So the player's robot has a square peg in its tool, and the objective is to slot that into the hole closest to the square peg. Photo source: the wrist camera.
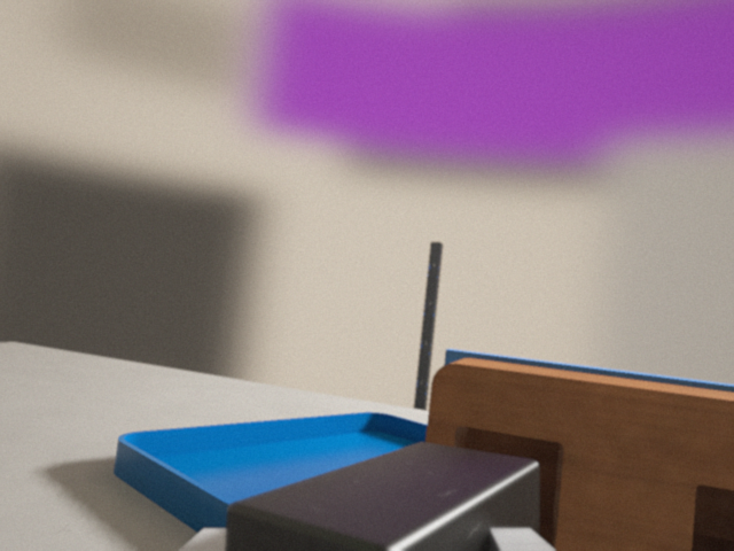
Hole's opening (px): (503, 487)
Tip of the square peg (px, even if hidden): (475, 516)
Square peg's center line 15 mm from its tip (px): (447, 534)
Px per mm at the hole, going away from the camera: 3.3
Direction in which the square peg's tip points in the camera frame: [0.56, 0.09, 0.82]
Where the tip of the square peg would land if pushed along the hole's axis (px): (489, 478)

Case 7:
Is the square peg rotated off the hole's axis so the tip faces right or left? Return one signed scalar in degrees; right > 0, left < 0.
16

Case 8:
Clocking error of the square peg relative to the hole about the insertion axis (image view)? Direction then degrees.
CCW 5 deg
